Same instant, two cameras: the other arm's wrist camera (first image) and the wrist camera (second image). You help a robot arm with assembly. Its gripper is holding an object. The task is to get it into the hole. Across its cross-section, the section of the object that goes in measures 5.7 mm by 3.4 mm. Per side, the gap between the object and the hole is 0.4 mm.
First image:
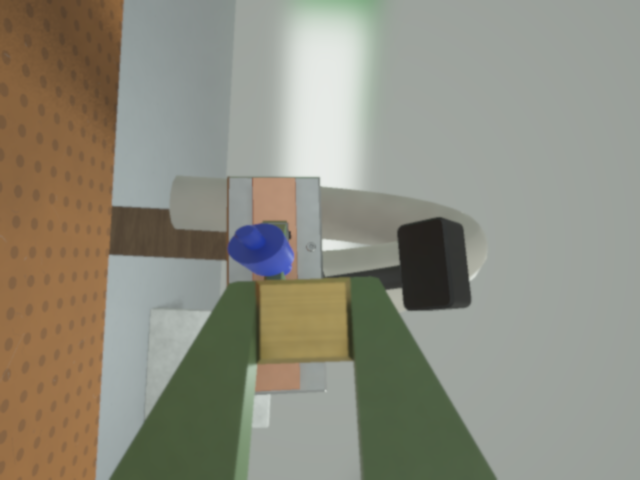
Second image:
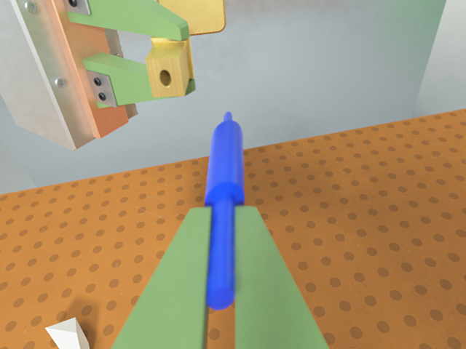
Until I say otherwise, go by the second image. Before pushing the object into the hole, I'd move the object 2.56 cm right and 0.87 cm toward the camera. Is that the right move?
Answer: No. That move goes the wrong way. Roll the object 16° counterclockwise, as seen from its back end. Shift the object 2.56 cm left and 0.87 cm toward the camera. Then push it straight in.
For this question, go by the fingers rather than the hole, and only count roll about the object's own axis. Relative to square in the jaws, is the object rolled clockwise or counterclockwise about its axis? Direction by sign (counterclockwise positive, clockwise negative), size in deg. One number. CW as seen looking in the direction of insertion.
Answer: -16
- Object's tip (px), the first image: [244, 231]
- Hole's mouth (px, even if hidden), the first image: [310, 321]
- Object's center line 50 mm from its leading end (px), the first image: [271, 260]
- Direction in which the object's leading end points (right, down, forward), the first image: [-0.01, -0.17, -0.99]
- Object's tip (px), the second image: [227, 116]
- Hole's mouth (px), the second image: [165, 78]
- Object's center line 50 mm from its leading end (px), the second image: [224, 205]
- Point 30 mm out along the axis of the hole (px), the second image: [149, 119]
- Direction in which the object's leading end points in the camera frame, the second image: [-0.01, -0.64, 0.77]
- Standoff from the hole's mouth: 0.15 cm
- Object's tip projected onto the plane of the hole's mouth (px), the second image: [227, 114]
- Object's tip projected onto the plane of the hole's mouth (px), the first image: [243, 229]
